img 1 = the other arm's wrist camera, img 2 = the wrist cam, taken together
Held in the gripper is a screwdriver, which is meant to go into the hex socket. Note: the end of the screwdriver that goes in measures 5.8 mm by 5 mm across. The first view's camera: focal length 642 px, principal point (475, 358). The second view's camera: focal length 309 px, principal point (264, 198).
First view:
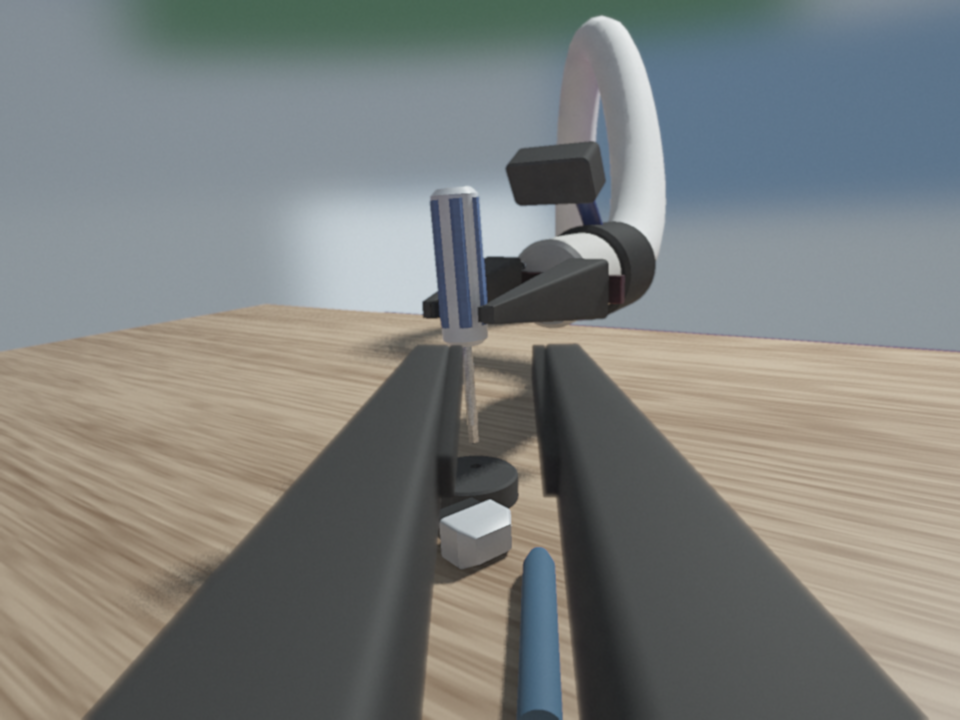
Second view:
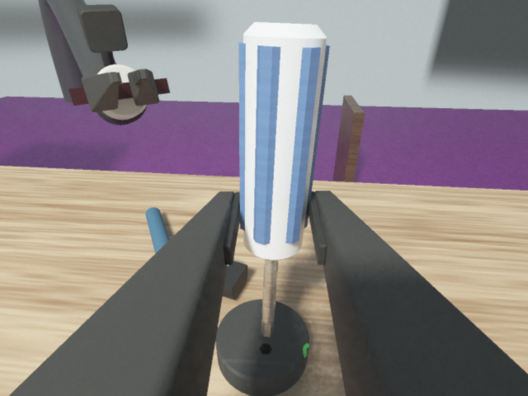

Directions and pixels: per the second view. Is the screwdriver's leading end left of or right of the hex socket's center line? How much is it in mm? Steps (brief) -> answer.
Tip at (267, 332), hex socket at (265, 348)
Gap along the axis ≈ 13.3 mm
Pushed straight in, it lands at (266, 350)
Its miss has a component of 1.1 px right
Scale that way ≈ 1.99 px/mm
Offset = 1.1 / 1.99 = 0.6 mm
Answer: 0.6 mm right

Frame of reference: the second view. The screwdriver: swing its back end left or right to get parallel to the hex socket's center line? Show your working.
Tip at (267, 332)
50 mm back along its center line: (272, 251)
If it were straight, that would be at (268, 250)
The difference has a component of 3.6 px right
At about 2.5 px/mm, that's 3.6 / 2.5 = 1.4 mm
Its back end leans asin(1.4 / 50) = 2° that way, so its tip points left
Answer: Left

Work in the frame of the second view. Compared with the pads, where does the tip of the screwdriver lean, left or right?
Left

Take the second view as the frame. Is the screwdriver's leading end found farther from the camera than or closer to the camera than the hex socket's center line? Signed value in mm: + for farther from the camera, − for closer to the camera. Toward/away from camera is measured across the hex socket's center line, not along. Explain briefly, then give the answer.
The second view: tip at (267, 332), hex socket at (265, 348)
The first view: tip at (474, 441), hex socket at (475, 466)
Let g be the gap along the axis, d the offset away from the second view's camera, and s the offset to the right in the second view
s ≈ 0.6 mm
In the second view it looks 7.0 mm out along the axis: 0.57 g + 0.82 d = 7.0
In the first view it looks 12.6 mm out along the axis: 0.92 g - 0.32 d + 0.21 s = 12.6
Solving: g = 13.3 mm, d = -0.7 mm
Answer: -0.7
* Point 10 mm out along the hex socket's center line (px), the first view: (474, 448)
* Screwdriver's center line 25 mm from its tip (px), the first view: (470, 396)
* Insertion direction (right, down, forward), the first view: [0.05, 0.97, 0.23]
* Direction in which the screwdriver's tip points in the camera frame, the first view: [0.08, 0.97, 0.21]
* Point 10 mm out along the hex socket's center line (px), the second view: (265, 336)
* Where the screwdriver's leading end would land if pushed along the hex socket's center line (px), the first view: (475, 465)

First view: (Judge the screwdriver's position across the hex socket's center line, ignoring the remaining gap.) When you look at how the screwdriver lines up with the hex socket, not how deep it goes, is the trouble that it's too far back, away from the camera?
Yes

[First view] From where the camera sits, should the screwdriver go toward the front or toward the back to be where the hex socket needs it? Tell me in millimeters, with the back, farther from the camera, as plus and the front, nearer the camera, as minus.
-0.8 mm
